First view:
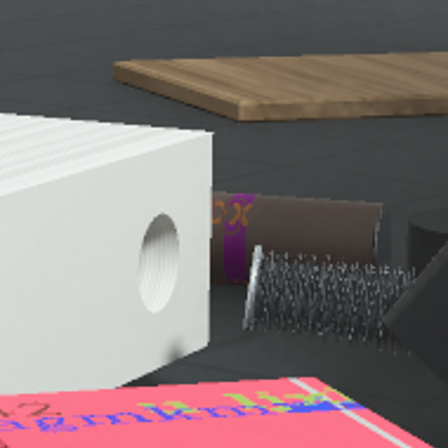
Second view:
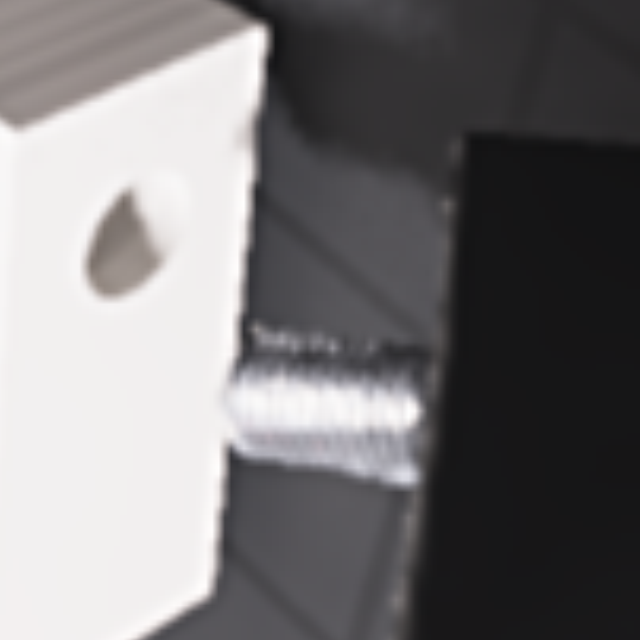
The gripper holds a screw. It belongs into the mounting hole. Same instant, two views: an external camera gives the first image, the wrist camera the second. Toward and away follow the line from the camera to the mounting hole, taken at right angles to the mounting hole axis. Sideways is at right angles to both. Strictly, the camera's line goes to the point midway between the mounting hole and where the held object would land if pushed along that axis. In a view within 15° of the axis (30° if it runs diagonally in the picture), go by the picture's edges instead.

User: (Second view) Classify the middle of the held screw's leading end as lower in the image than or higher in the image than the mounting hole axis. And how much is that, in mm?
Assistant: Lower, 3.5 mm
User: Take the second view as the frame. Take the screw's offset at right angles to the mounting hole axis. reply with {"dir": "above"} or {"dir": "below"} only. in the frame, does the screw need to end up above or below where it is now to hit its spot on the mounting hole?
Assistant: {"dir": "above"}
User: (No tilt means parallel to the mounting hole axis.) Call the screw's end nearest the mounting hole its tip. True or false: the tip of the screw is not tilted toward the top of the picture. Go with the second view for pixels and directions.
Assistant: True
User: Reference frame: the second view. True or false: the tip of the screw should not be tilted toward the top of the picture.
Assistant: False
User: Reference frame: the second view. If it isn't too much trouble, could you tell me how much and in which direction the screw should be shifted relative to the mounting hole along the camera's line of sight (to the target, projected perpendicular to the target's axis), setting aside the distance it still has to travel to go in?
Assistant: 3.9 mm toward the camera
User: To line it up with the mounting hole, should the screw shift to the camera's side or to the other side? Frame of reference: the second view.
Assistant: the camera's side
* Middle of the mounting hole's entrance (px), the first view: x=159, y=262
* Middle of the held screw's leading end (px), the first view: x=249, y=287
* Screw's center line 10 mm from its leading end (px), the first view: x=359, y=304
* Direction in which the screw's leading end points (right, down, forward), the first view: [-0.99, -0.14, 0.07]
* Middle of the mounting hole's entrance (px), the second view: x=136, y=236
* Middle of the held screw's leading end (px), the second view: x=258, y=390
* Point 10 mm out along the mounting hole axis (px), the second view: x=246, y=310
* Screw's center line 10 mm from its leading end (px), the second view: x=385, y=409
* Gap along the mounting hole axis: 11.4 mm
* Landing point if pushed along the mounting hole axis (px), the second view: x=134, y=303
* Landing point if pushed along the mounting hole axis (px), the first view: x=135, y=274
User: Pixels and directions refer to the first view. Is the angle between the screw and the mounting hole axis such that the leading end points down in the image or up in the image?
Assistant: Up
